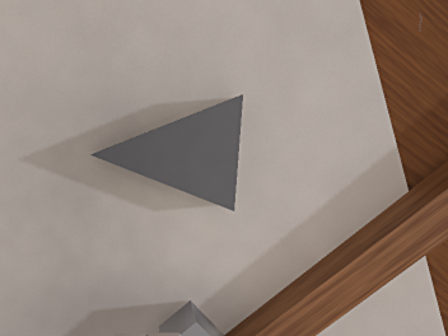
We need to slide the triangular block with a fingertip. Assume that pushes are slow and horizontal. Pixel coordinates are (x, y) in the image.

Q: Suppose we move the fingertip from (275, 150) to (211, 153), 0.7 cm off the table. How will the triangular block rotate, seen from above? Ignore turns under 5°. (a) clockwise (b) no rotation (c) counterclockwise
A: b

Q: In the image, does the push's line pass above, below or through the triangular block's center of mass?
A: Through it

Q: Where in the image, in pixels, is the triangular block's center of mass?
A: (186, 154)

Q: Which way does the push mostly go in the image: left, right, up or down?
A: left
